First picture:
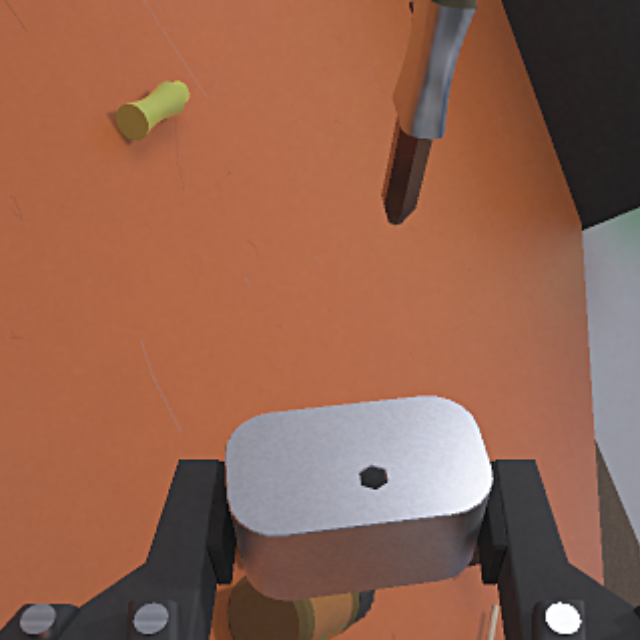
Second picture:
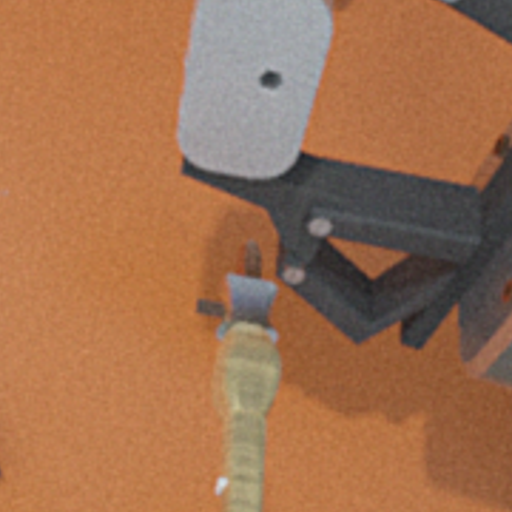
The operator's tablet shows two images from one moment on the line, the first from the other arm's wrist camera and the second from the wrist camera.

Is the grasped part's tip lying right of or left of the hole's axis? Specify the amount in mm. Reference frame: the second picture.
2.1 mm left
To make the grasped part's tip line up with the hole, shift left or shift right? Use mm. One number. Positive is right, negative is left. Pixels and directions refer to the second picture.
2.1
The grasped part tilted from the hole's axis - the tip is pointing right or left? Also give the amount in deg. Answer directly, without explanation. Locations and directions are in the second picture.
1° left
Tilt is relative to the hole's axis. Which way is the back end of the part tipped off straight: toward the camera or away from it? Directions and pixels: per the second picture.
The back end is tipped toward the camera.
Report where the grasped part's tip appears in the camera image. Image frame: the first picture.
(394, 220)
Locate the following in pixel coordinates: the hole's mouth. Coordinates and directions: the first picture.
(373, 477)
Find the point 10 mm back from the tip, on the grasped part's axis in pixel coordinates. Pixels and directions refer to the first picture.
(415, 126)
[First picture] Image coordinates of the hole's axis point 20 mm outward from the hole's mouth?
(376, 383)
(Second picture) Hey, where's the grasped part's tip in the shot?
(249, 243)
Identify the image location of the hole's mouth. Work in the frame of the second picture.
(271, 81)
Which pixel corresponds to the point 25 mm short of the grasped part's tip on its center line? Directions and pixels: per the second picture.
(246, 352)
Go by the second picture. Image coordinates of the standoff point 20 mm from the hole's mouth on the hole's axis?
(267, 159)
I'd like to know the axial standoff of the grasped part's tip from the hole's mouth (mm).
41.6
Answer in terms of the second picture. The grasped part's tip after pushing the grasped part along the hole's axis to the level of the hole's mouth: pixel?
(259, 70)
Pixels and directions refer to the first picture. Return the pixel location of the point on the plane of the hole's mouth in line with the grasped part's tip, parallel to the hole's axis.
(381, 463)
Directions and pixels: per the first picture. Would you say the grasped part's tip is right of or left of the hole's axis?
right
